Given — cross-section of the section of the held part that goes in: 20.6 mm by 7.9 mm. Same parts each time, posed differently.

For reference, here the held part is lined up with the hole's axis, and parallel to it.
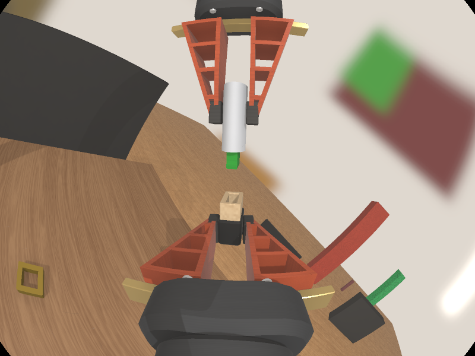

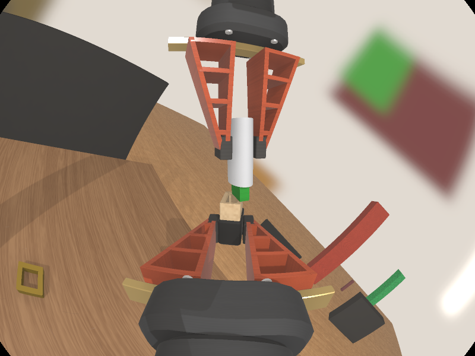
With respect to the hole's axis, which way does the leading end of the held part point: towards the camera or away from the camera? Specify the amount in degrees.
0 degrees
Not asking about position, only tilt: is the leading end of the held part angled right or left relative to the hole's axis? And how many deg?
3 degrees right
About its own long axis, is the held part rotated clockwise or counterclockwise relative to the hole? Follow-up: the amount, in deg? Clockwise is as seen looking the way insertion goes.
25 degrees counterclockwise
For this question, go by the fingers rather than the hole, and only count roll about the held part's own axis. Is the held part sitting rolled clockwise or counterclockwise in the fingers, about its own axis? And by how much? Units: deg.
0 degrees
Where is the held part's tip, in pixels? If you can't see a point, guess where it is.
(240, 197)
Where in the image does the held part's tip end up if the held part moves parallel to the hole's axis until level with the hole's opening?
(240, 197)

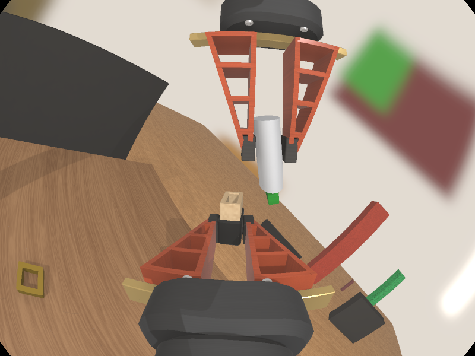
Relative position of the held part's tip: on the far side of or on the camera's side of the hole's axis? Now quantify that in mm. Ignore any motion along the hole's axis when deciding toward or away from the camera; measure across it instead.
3 mm to the camera's side
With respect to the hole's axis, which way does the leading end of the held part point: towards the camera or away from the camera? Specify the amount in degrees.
11 degrees away
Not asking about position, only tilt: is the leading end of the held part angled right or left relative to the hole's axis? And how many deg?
9 degrees right
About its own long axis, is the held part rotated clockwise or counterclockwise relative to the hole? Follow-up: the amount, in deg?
5 degrees counterclockwise
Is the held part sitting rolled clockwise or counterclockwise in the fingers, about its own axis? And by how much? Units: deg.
1 degree counterclockwise
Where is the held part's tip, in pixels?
(271, 197)
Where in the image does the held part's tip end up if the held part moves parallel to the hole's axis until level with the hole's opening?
(271, 201)

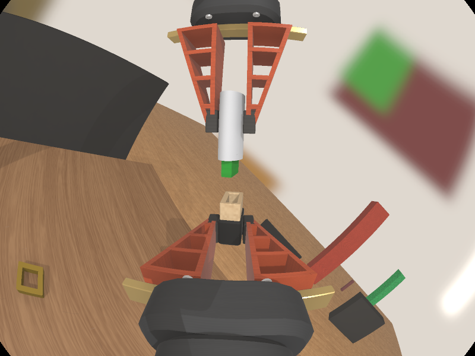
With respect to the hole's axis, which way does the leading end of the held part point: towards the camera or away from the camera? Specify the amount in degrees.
1 degree towards
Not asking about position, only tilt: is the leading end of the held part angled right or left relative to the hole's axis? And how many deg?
0 degrees
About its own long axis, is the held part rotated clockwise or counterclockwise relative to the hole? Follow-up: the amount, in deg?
9 degrees clockwise
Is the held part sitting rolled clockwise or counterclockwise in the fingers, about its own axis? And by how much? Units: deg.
9 degrees clockwise
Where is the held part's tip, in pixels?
(230, 174)
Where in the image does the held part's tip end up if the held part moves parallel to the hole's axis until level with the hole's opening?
(229, 197)

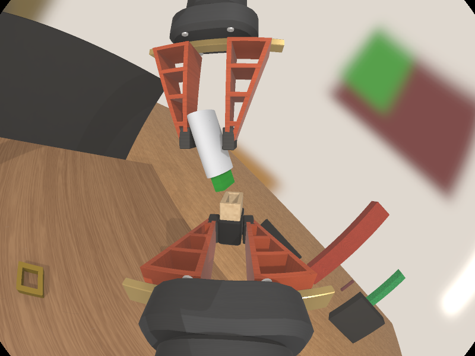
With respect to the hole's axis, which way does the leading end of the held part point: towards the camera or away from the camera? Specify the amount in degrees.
4 degrees towards
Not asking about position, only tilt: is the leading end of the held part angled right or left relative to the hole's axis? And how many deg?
19 degrees right
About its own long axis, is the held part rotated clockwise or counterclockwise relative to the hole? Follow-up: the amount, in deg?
18 degrees clockwise
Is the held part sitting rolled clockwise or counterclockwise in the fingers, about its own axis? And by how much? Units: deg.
18 degrees clockwise
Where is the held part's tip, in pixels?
(225, 187)
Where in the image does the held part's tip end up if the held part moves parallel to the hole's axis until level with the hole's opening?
(225, 196)

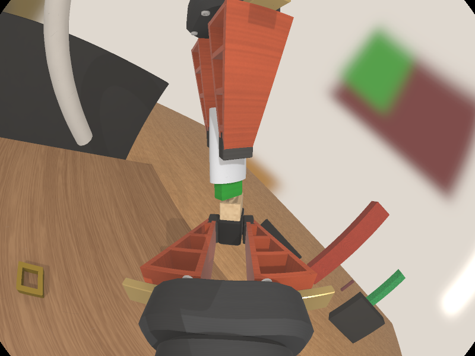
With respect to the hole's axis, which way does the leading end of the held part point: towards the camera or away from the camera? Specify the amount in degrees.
2 degrees towards
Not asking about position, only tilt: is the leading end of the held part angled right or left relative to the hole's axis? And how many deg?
1 degree right
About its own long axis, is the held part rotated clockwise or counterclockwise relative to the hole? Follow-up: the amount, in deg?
38 degrees clockwise
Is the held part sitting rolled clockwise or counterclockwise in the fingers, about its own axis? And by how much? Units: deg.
22 degrees counterclockwise
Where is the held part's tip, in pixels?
(228, 196)
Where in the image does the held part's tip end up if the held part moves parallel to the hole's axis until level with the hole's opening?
(228, 203)

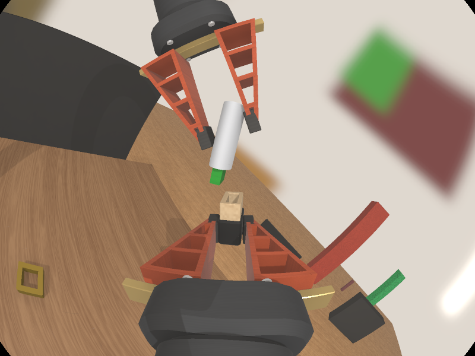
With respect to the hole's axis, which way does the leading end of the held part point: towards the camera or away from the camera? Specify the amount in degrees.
2 degrees towards
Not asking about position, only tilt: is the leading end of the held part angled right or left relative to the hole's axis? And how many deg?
12 degrees left
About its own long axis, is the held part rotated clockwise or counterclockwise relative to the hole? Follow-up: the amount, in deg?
0 degrees
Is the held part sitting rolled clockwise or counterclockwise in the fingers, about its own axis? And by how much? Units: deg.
2 degrees counterclockwise
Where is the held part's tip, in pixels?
(217, 181)
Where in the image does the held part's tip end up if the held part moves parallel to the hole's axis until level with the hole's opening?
(217, 196)

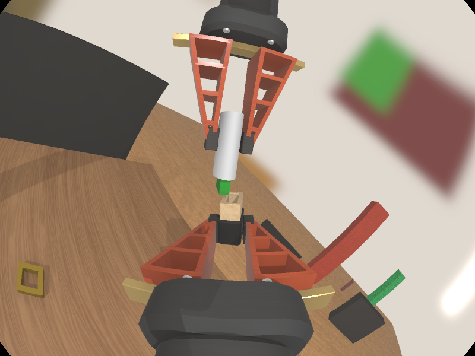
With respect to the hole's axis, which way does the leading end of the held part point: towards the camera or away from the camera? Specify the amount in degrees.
2 degrees towards
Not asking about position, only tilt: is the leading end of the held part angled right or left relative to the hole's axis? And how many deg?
6 degrees left
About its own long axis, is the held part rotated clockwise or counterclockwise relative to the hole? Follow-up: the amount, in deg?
19 degrees counterclockwise
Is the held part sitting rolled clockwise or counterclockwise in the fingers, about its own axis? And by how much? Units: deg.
0 degrees
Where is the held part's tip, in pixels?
(222, 191)
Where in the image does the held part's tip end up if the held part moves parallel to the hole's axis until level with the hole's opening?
(222, 196)
